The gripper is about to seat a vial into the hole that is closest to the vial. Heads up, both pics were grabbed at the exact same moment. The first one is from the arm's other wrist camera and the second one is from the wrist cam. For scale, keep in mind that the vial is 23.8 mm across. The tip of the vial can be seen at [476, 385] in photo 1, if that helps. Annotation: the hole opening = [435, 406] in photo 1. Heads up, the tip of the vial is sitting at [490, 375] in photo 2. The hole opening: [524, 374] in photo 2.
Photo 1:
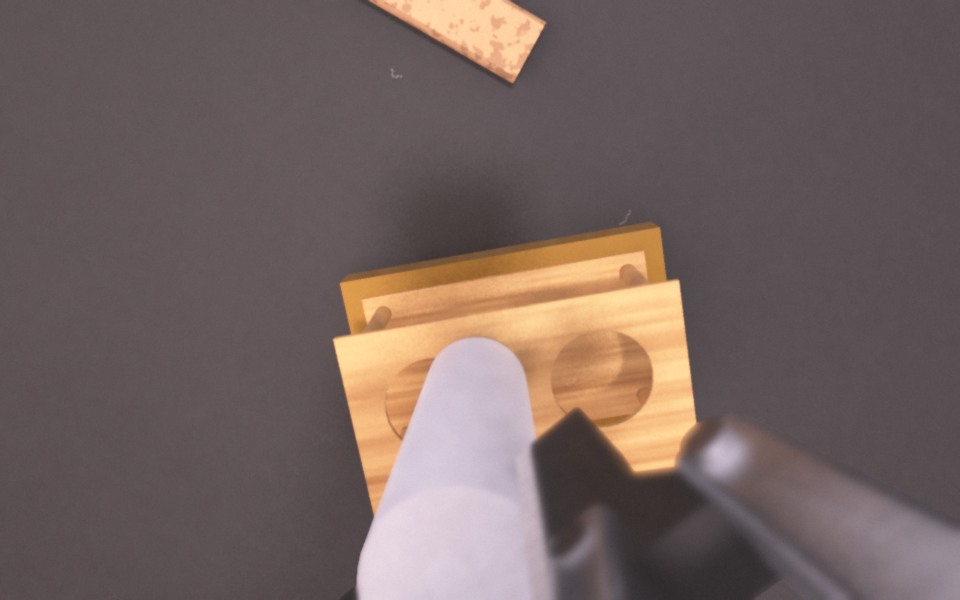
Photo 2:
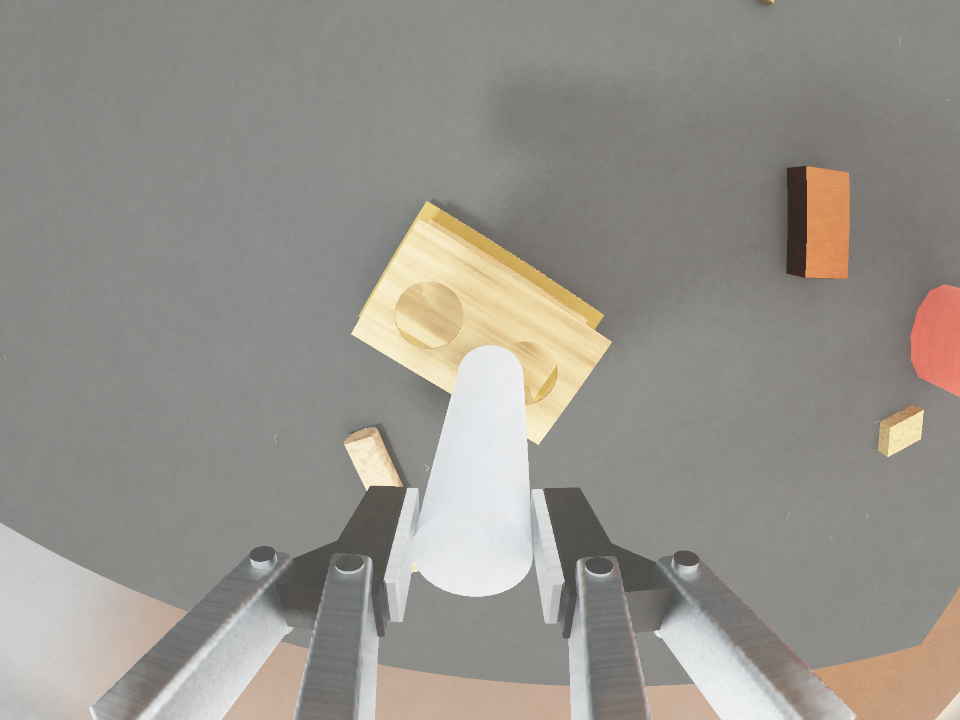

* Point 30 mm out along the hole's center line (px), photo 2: [532, 402]
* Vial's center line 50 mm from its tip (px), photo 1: [470, 455]
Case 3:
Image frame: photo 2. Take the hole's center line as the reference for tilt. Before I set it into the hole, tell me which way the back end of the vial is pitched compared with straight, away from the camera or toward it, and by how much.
Away from the camera by 4°
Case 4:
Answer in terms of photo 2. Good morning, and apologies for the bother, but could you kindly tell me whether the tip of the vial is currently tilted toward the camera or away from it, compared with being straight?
Toward
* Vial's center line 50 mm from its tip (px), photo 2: [483, 444]
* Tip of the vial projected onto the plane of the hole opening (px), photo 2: [490, 370]
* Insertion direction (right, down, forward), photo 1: [0.01, -0.23, 0.97]
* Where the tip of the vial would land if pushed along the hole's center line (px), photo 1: [477, 377]
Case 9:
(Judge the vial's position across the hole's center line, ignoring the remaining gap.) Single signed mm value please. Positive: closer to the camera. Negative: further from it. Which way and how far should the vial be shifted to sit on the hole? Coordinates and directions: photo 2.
-3.7
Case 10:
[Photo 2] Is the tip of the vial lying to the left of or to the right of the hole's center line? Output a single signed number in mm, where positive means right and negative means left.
-12.3
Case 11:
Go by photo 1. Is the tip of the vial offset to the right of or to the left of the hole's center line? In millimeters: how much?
Right, 9.3 mm
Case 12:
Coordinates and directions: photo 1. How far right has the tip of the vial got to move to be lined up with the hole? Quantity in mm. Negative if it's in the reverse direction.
-9.3
